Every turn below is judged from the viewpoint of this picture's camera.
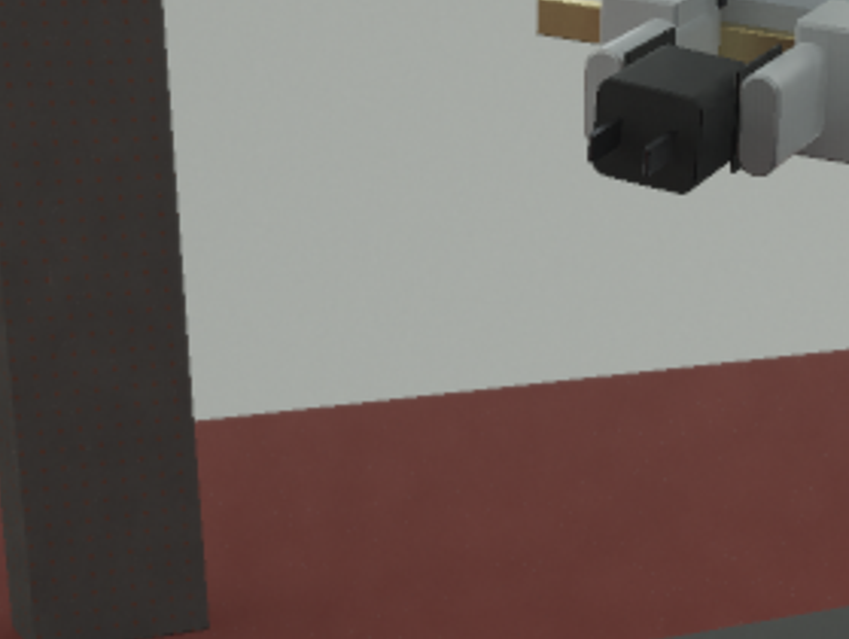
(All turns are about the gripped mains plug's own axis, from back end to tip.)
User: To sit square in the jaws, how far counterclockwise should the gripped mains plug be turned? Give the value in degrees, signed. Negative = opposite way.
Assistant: 4
